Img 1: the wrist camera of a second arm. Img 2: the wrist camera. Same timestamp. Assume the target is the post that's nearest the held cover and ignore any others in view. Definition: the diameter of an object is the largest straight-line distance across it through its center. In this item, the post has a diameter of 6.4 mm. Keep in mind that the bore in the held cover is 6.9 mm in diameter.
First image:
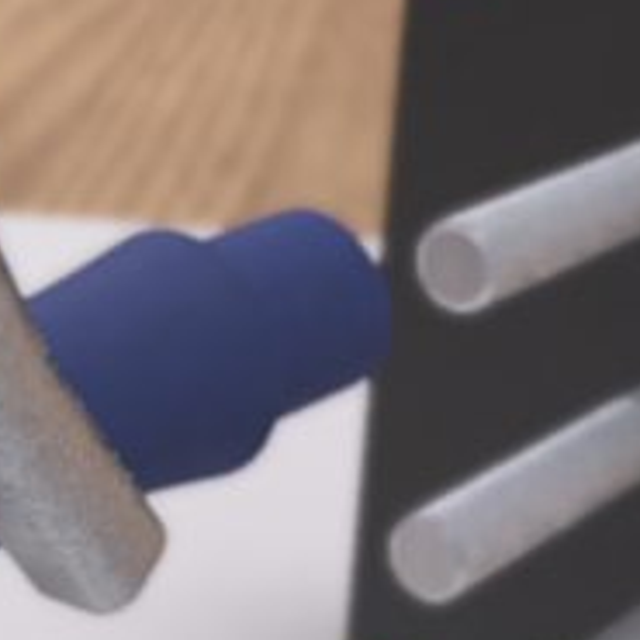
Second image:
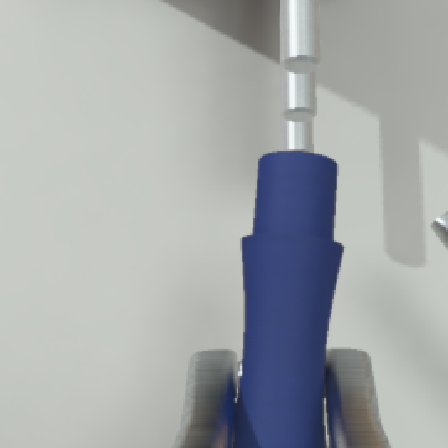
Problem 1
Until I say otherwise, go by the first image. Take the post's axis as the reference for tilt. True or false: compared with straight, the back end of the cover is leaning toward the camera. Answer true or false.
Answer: false
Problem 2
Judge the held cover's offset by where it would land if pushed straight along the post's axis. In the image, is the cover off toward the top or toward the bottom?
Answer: Top
